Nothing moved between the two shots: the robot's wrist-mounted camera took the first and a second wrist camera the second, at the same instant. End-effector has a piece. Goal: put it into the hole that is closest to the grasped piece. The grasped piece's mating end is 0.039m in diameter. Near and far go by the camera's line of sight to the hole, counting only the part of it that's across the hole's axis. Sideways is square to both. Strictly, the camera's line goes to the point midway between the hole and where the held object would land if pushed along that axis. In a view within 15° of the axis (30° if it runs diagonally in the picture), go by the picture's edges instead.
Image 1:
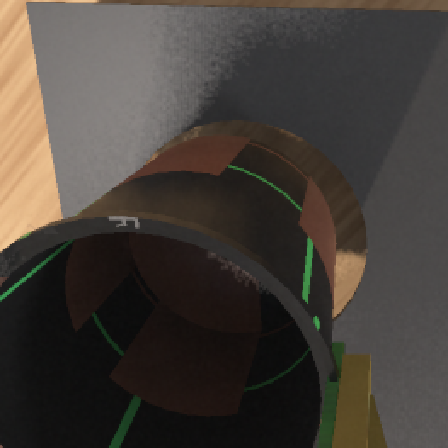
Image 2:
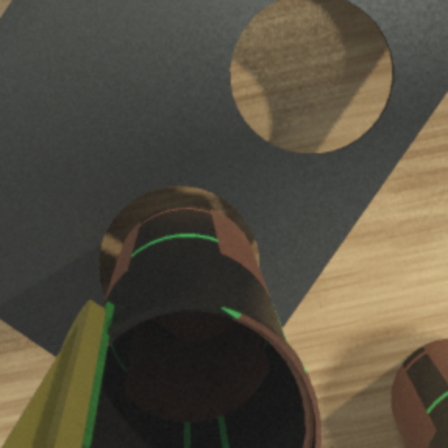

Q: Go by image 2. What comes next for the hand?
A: It's lined up and straight, so slide it straight in.
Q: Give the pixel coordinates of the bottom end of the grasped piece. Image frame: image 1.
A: (230, 240)
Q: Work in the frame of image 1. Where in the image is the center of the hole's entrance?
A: (246, 243)
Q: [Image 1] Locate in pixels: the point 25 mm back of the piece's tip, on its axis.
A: (203, 293)
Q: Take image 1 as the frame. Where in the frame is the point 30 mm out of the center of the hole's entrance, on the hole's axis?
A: (215, 308)
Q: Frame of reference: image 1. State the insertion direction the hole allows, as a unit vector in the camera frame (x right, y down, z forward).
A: [0.00, -0.47, 0.88]
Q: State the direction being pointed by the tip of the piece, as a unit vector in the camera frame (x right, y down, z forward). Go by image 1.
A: [0.00, -0.47, 0.88]
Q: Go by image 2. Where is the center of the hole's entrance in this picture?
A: (179, 266)
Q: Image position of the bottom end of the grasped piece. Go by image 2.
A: (186, 274)
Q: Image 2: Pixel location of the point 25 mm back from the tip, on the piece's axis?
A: (188, 324)
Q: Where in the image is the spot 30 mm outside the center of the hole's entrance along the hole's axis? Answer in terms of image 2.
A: (179, 327)
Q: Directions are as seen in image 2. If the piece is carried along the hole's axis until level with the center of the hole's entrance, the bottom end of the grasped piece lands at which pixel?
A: (186, 273)
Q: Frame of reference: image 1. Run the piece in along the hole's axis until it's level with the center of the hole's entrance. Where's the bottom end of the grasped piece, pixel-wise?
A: (231, 240)
